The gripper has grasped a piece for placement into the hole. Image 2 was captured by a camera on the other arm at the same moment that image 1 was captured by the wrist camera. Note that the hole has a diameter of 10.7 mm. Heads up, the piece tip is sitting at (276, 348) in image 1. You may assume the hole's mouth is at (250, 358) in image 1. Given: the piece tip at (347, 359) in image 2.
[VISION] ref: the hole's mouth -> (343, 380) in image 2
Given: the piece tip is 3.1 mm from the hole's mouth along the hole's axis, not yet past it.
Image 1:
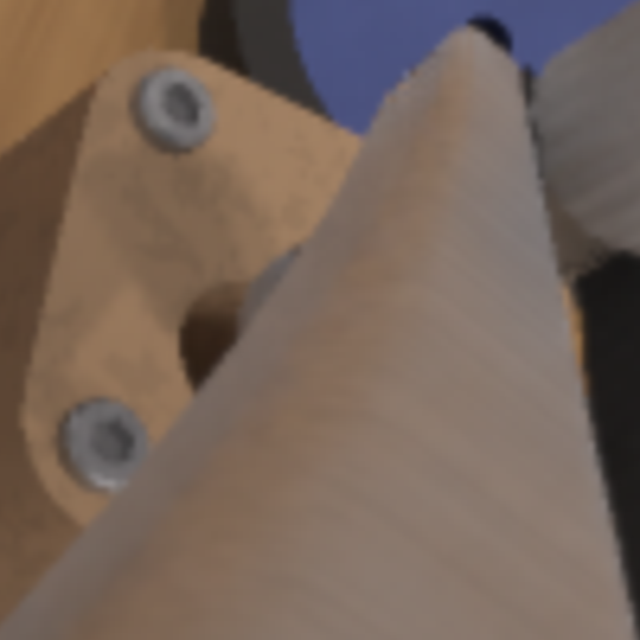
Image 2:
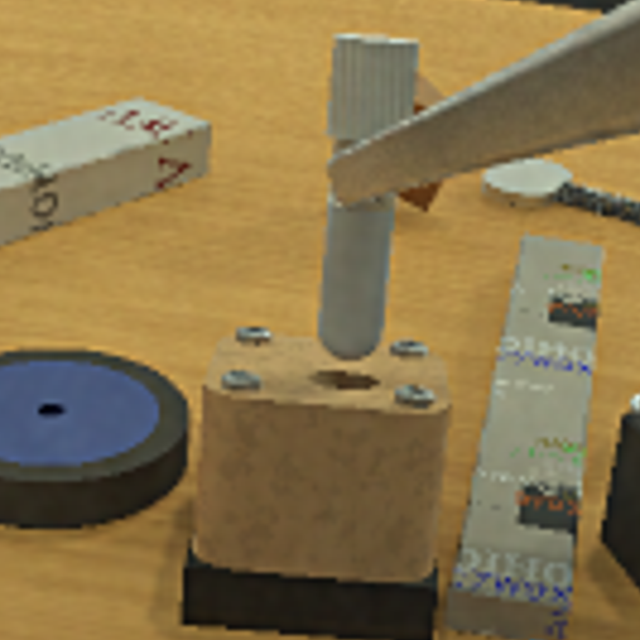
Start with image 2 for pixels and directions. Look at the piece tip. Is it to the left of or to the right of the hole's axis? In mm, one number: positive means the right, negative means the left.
0.4

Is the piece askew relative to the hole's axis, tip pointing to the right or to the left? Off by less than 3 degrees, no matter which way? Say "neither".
neither

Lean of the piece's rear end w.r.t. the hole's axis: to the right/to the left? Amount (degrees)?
0 degrees

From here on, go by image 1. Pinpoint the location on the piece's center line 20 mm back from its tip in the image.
(469, 237)

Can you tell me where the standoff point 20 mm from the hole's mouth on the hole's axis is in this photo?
(438, 251)

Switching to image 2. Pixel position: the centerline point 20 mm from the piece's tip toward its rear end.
(359, 226)

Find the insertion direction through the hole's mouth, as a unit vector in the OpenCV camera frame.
[-0.08, 0.94, 0.33]

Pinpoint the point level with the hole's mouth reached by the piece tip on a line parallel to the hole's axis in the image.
(345, 380)

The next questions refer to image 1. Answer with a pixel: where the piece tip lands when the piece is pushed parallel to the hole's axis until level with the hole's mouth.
(249, 363)
